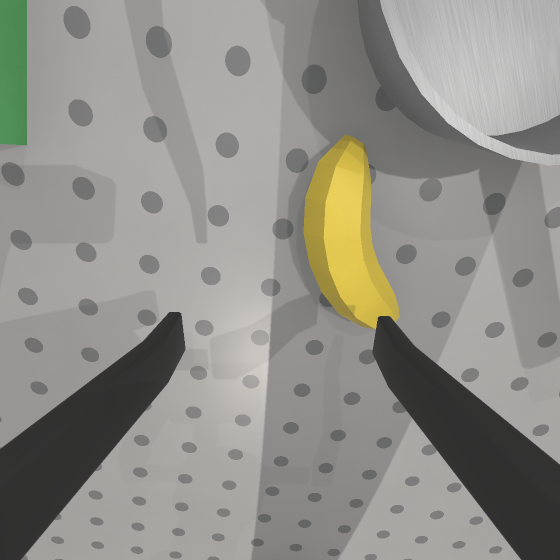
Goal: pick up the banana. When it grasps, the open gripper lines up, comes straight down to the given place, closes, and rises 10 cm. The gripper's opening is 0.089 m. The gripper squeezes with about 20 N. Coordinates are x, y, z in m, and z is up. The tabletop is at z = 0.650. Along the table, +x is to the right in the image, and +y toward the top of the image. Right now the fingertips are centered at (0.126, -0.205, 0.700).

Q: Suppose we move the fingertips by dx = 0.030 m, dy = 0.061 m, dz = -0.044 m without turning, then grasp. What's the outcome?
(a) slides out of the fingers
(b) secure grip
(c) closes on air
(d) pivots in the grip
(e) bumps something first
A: b
